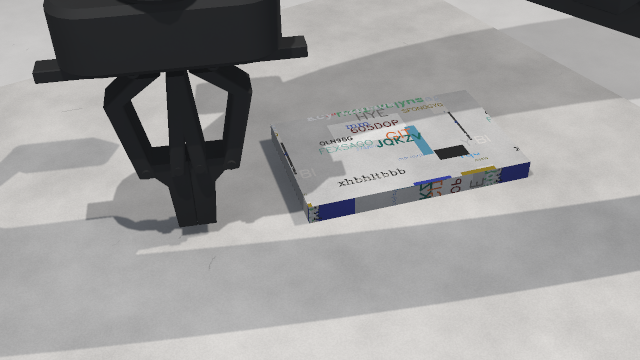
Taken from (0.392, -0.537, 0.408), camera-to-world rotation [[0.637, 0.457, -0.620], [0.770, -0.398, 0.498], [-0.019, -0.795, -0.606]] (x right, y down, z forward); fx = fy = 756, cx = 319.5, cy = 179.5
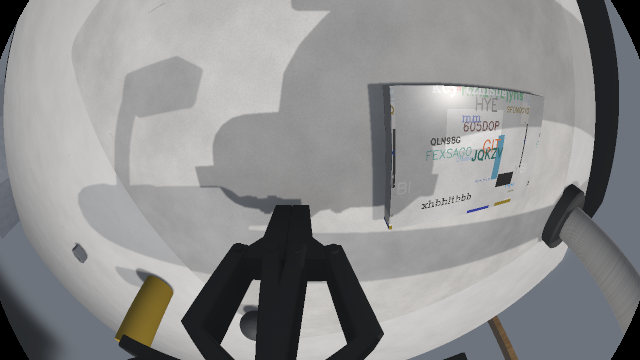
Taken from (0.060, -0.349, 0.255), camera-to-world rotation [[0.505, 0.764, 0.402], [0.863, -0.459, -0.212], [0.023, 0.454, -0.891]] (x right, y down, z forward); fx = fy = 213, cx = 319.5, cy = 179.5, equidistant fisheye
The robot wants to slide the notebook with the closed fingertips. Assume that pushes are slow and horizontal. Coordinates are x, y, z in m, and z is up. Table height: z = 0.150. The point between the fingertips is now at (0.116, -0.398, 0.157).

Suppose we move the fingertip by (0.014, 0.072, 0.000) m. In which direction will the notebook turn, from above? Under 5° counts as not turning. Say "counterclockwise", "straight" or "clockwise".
straight

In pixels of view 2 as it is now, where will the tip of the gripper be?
(415, 177)

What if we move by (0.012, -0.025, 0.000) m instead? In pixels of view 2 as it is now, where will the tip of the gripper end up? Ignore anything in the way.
(272, 244)
